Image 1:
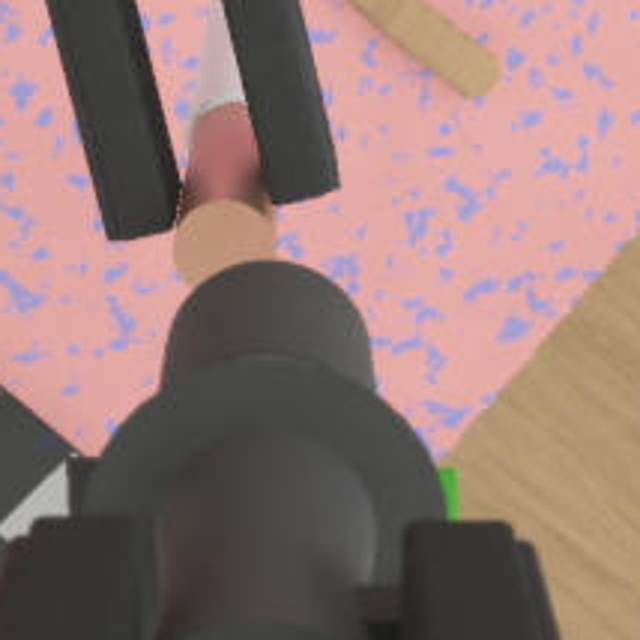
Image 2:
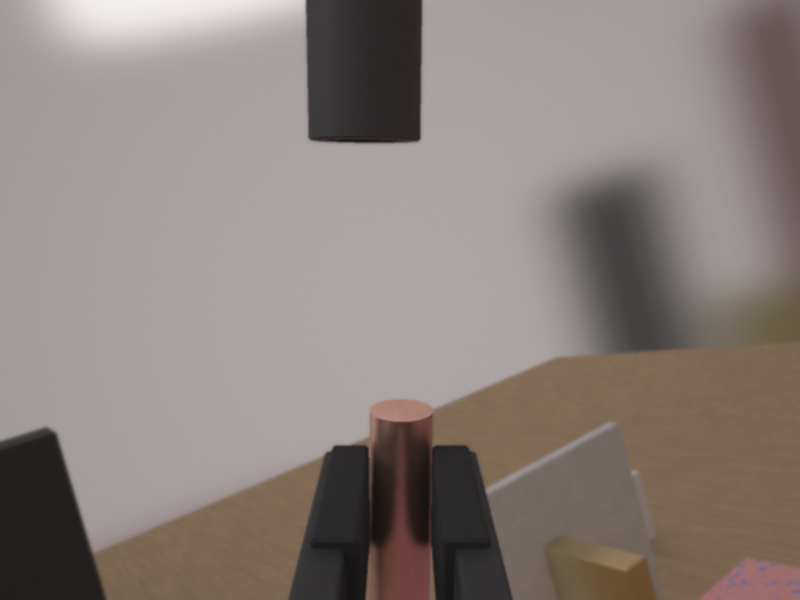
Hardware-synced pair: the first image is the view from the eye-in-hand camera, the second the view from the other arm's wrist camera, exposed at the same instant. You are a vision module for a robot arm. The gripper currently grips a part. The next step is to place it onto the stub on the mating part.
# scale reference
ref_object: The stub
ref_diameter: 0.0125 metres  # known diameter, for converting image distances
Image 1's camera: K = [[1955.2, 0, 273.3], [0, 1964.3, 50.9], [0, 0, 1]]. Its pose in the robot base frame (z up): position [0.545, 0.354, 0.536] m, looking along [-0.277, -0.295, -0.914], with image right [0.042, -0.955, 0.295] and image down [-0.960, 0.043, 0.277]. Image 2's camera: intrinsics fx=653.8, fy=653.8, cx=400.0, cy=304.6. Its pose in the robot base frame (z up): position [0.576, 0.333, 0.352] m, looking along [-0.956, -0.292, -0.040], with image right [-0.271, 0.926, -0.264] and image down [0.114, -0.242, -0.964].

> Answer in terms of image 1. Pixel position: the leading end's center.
(268, 358)
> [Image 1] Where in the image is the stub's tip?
(224, 250)
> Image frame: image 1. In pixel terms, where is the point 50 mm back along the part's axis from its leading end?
(263, 619)
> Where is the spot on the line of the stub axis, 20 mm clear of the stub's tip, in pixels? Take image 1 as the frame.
(219, 306)
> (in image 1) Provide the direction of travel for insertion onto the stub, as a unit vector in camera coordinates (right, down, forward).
[0.00, -0.21, 0.98]
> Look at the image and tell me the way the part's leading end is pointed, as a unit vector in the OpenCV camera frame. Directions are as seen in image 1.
[0.00, -0.21, 0.98]
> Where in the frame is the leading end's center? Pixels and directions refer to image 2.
(364, 140)
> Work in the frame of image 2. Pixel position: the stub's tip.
(401, 409)
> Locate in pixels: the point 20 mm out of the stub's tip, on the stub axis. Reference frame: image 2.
(402, 309)
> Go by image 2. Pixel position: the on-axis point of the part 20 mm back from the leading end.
(364, 18)
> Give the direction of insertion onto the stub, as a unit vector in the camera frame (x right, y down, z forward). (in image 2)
[-0.01, 0.98, 0.20]
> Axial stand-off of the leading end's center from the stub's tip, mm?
50.8 mm
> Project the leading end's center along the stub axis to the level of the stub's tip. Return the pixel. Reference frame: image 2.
(365, 417)
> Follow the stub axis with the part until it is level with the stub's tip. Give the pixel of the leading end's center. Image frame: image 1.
(271, 204)
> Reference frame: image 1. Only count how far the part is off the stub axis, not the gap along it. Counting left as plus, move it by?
5.2 mm
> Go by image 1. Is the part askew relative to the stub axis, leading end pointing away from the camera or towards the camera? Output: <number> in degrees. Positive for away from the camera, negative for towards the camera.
0.0
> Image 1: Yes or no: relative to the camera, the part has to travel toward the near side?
No
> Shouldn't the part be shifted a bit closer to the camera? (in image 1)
No
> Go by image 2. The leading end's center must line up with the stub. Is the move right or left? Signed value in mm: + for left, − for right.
-6.8
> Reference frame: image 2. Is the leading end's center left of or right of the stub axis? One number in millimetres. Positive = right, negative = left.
-6.8
